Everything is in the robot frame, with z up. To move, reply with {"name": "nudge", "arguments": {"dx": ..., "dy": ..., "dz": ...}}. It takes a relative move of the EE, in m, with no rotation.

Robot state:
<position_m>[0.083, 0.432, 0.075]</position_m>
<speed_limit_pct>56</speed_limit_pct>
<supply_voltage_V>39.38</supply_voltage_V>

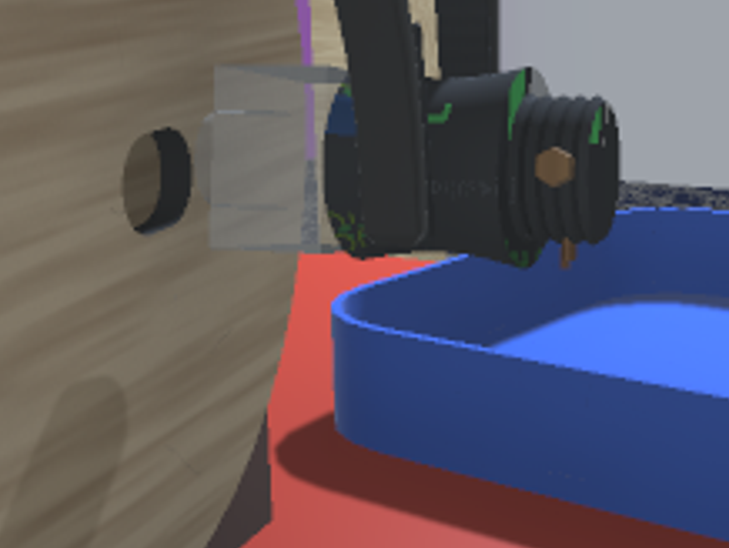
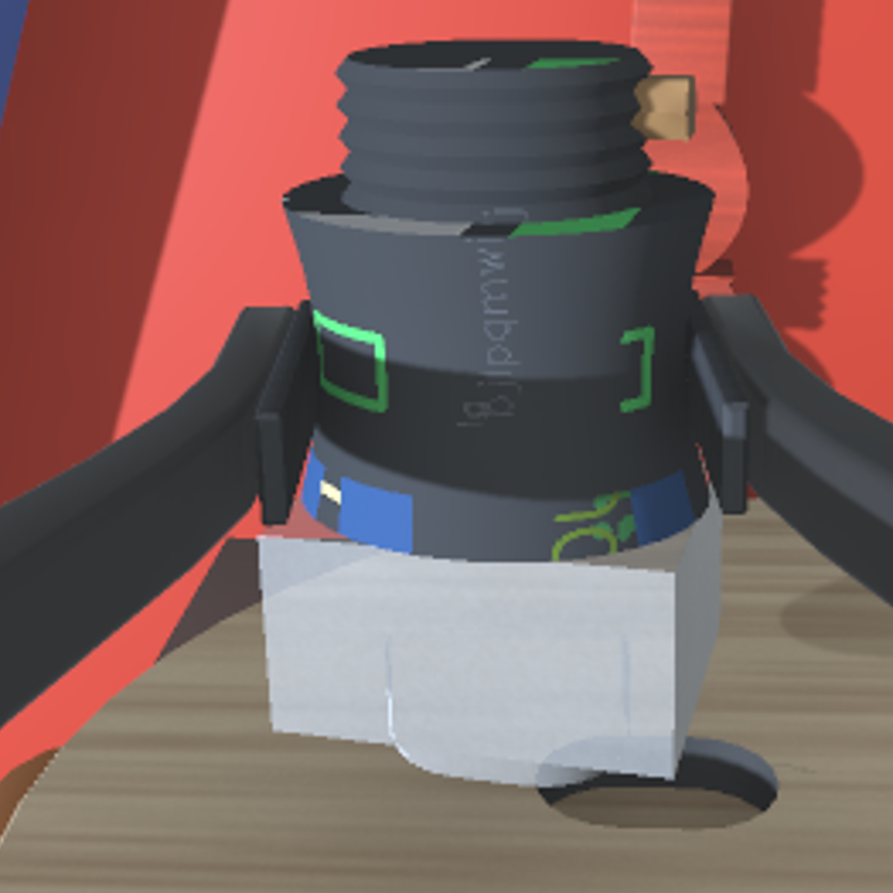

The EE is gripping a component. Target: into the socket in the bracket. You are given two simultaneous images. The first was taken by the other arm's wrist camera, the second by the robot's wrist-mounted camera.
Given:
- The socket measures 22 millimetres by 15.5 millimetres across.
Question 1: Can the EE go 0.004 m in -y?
{"name": "nudge", "arguments": {"dx": 0.000, "dy": -0.004, "dz": 0.000}}
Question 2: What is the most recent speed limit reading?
56%
